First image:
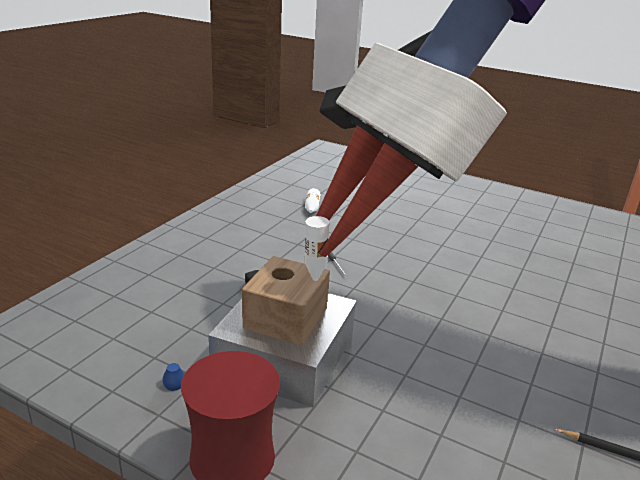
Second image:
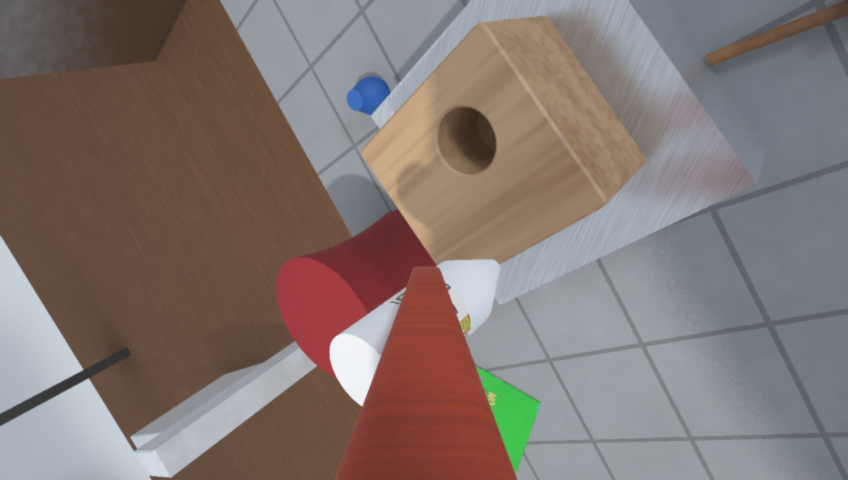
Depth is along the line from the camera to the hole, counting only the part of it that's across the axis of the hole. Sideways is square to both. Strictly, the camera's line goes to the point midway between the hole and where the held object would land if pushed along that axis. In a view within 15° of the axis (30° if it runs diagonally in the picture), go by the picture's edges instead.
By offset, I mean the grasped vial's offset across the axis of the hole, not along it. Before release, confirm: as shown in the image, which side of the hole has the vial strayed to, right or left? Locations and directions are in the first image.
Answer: Right
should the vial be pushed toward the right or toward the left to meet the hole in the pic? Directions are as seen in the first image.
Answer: toward the left
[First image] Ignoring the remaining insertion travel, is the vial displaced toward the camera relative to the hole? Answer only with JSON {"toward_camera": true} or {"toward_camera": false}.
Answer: {"toward_camera": true}
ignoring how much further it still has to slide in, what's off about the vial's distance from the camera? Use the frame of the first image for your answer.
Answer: it's too close
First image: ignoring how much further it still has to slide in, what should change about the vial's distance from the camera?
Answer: make it farther
